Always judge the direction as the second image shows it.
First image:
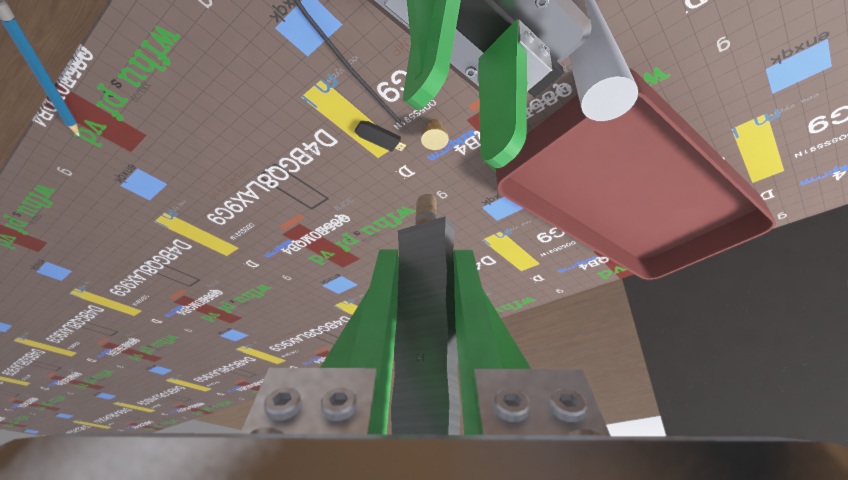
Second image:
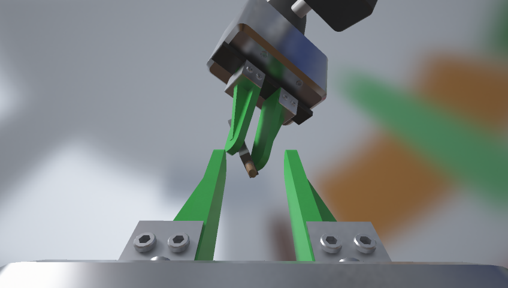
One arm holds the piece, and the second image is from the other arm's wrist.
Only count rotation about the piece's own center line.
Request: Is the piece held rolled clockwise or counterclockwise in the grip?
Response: clockwise
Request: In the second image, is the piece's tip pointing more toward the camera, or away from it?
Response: toward
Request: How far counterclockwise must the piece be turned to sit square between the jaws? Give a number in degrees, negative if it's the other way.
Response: 30
